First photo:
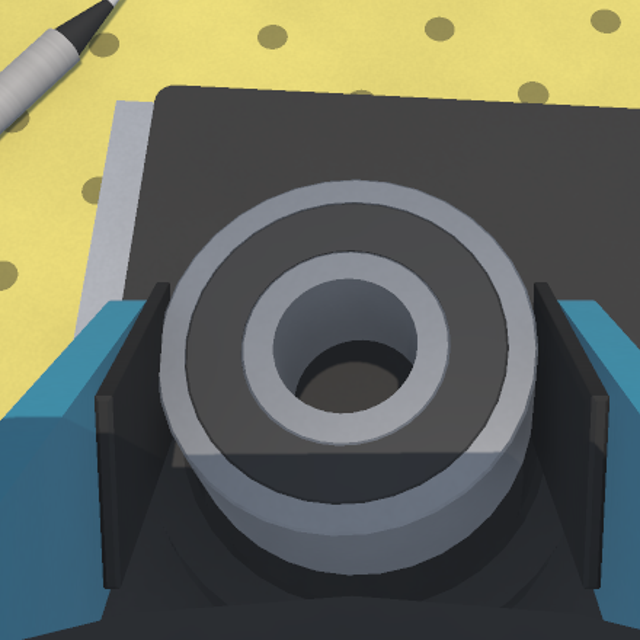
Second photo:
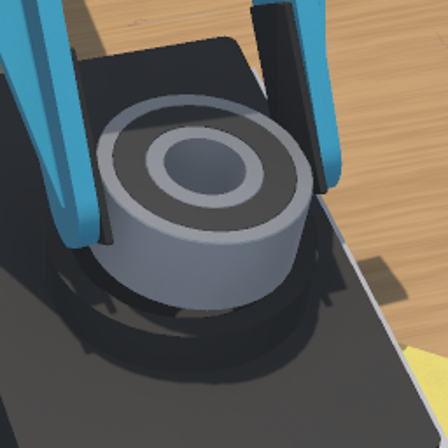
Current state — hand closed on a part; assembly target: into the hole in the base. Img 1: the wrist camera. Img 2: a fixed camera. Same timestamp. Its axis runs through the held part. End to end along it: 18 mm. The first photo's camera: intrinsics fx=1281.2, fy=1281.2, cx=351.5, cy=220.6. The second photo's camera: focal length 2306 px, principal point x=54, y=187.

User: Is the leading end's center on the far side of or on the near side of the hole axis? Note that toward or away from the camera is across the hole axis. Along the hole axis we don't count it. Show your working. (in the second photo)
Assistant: The second photo: leading end at x=190, y=232, hole at x=182, y=233
The first photo: leading end at x=359, y=400, hole at x=364, y=422
Let g be the gap along the axis, d the offset away from the second photo's camera, and s the offset to the right in the second photo
s ≈ 1.6 mm
In the second photo it looks 0.4 mm out along the axis: 0.7 g + 0.72 d = 0.4
In the first photo it looks 2.6 mm out along the axis: 0.34 g - 0.85 d + 0.4 s = 2.6
Solving: g = 2.1 mm, d = -1.5 mm
Answer: near side
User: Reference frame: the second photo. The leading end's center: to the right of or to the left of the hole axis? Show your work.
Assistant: Leading end at x=190, y=232, hole at x=182, y=233
Gap along the axis ≈ 2.1 mm
Pushed straight in, it lands at x=189, y=239
Its miss has a component of 7.7 px right
Scale that way ≈ 4.99 px/mm
Offset = 7.7 / 4.99 = 1.5 mm
Answer: right
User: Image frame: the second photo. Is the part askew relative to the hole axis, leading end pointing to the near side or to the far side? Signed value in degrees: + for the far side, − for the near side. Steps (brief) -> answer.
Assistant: Leading end at x=190, y=232
10 mm back along its center line: x=198, y=196
If it were straight, that would be at x=194, y=197
The difference has a component of 1.6 px to the far side
At about 3.59 px/mm, that's 1.6 / 3.59 = 0.4 mm
Its tail end leans asin(0.4 / 10) = 2° that way, so its leading end points to the near side
Answer: -2
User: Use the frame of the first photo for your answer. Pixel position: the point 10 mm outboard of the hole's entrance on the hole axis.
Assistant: x=365, y=393
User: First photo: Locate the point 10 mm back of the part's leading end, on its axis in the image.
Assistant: x=351, y=370
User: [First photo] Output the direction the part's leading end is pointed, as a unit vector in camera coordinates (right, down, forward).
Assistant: [0.09, 0.47, 0.88]
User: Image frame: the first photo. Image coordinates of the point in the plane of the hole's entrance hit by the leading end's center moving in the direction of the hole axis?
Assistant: x=359, y=406
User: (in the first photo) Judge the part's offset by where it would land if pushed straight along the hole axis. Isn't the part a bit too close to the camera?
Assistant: No
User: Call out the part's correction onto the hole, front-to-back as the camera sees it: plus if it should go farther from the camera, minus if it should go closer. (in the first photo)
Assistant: -2.0 mm
